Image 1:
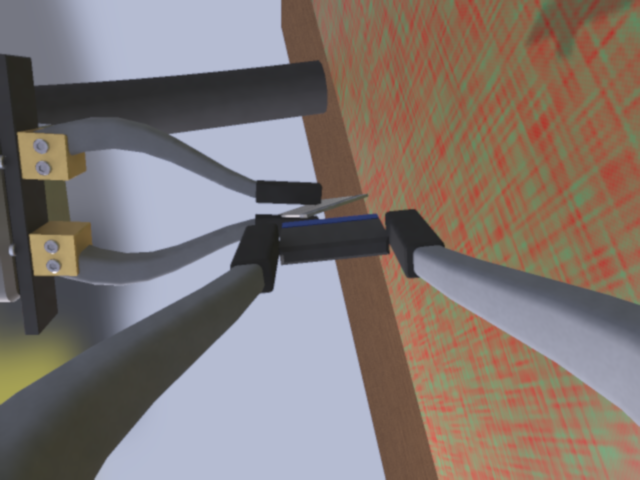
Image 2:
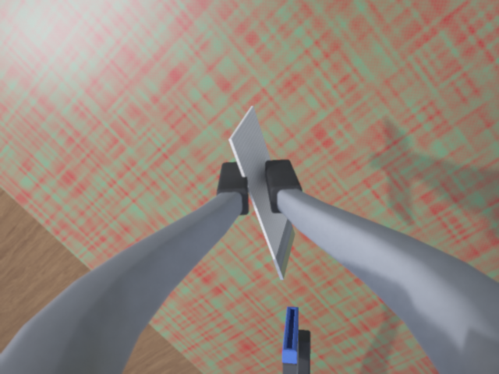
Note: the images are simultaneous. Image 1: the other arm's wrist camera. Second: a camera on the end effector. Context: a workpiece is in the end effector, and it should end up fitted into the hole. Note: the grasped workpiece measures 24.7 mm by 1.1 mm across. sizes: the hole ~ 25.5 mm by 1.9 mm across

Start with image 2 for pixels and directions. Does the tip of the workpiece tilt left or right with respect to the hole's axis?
right
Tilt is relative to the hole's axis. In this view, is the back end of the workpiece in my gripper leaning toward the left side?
Yes
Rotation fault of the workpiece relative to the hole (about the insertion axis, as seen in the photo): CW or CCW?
CW
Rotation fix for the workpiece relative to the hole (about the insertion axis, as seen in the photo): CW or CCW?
CCW
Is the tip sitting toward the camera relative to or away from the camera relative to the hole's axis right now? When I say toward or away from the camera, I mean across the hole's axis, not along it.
away
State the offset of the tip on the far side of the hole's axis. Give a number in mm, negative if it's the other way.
+4
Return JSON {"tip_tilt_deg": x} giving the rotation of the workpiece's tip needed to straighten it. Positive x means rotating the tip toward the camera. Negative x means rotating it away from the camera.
{"tip_tilt_deg": 18}
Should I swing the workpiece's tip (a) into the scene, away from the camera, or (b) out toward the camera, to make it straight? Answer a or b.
b
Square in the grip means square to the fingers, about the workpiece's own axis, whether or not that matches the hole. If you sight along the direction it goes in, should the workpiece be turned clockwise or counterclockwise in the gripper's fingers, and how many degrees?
Counterclockwise, 17 degrees
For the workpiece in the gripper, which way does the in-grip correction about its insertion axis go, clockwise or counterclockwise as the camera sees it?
counterclockwise
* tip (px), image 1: (338, 205)
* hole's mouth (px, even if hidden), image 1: (330, 225)
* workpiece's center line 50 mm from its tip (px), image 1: (301, 208)
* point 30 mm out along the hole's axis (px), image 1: (326, 201)
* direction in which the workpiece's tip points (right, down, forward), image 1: [0.30, 0.04, -0.95]
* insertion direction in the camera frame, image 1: [0.02, 0.32, -0.95]
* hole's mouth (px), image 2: (291, 326)
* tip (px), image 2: (288, 255)
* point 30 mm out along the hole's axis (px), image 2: (290, 254)
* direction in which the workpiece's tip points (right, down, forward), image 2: [0.30, 0.82, 0.48]
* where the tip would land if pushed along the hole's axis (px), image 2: (288, 320)
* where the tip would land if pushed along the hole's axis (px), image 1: (343, 227)
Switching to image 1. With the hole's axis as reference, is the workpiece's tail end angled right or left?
left
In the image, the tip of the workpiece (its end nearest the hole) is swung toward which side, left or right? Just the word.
right
